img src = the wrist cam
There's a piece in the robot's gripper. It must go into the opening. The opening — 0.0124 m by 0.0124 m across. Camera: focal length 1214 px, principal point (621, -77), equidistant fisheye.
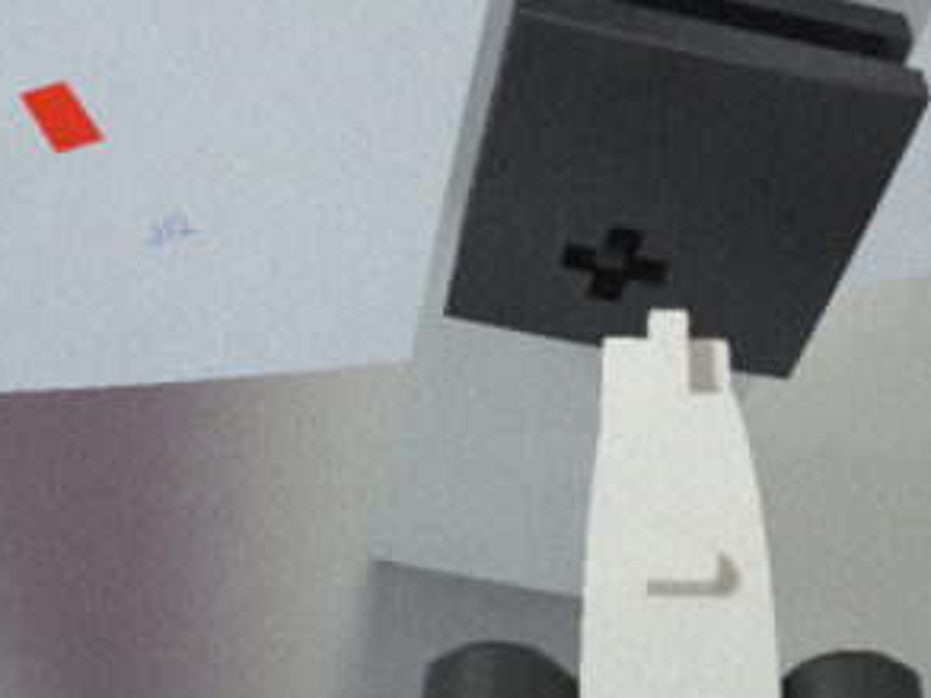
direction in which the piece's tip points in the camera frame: [0.01, -0.47, 0.88]
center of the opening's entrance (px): (614, 265)
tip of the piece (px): (664, 350)
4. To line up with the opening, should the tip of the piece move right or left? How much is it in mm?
5.5 mm left
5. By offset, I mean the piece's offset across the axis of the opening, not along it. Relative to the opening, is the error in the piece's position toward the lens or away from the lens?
Toward the lens
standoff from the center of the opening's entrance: 23.9 mm
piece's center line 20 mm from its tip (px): (668, 522)
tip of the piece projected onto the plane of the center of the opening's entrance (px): (665, 187)
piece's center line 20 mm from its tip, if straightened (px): (662, 524)
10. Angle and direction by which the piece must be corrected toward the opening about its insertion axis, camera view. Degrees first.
12° clockwise
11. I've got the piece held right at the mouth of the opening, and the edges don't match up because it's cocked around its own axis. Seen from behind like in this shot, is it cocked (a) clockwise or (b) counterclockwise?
b
